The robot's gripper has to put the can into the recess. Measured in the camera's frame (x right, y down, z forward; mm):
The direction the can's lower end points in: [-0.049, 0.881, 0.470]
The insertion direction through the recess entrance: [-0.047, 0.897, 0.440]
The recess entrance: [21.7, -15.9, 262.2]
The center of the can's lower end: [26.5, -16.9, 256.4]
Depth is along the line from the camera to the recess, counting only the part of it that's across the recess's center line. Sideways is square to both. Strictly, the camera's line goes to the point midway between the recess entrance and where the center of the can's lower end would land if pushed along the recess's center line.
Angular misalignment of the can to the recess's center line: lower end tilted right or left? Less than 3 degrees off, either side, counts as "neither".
neither
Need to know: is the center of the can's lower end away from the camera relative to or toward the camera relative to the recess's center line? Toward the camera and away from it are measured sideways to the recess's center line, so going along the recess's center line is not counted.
toward
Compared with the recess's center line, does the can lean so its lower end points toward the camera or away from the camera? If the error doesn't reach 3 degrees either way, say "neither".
neither
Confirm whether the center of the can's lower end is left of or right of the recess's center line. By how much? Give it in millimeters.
5 mm right
